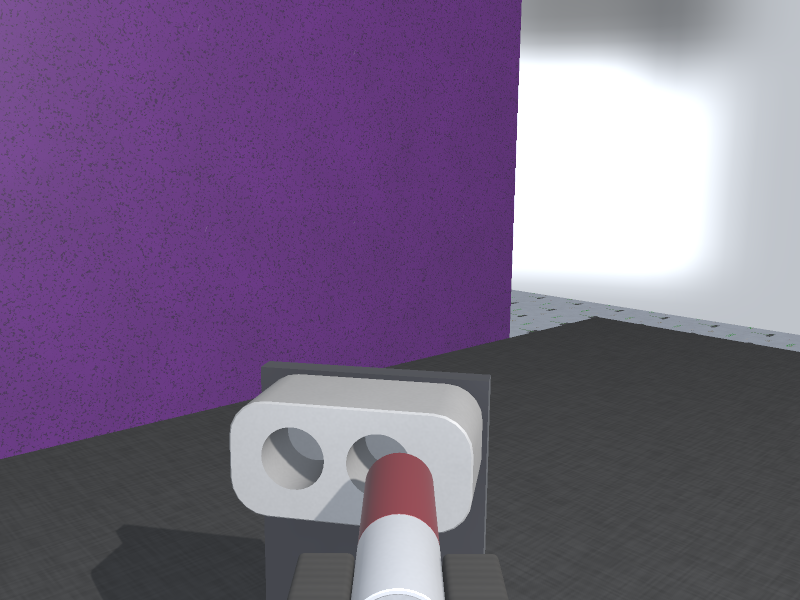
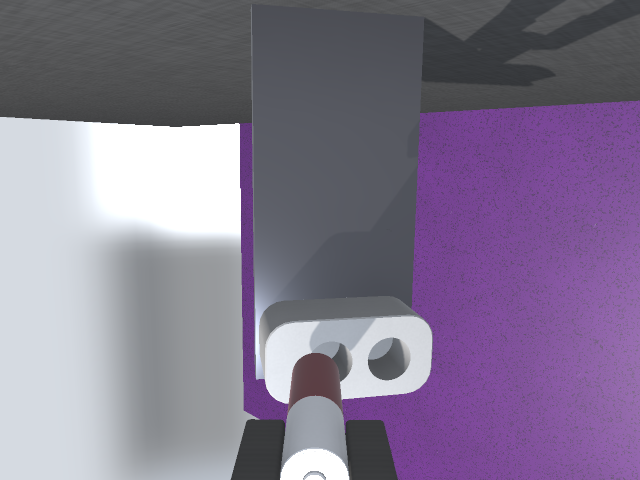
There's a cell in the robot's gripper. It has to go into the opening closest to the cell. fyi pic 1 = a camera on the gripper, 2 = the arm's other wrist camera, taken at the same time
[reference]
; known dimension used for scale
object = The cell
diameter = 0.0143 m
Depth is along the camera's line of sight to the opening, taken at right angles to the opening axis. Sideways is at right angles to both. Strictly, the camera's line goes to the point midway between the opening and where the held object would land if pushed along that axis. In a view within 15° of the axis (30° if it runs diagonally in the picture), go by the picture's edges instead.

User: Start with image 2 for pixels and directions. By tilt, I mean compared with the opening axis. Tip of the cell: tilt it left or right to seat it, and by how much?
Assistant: Left by 10°
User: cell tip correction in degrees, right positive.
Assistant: -10
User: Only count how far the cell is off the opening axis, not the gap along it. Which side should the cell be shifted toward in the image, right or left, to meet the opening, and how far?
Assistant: Right, 5.6 mm
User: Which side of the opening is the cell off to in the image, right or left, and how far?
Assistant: Left, 5.6 mm
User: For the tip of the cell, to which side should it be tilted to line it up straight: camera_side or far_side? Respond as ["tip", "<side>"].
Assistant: ["tip", "camera_side"]
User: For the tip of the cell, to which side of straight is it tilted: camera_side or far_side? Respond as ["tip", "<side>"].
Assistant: ["tip", "far_side"]
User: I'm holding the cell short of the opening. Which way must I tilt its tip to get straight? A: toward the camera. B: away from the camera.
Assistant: A
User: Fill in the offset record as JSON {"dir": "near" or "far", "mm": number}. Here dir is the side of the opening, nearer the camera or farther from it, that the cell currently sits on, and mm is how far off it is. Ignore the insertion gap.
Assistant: {"dir": "near", "mm": 2.8}
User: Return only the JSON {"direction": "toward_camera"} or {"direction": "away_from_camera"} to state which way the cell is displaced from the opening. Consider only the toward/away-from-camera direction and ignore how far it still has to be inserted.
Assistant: {"direction": "toward_camera"}
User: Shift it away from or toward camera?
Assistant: Away
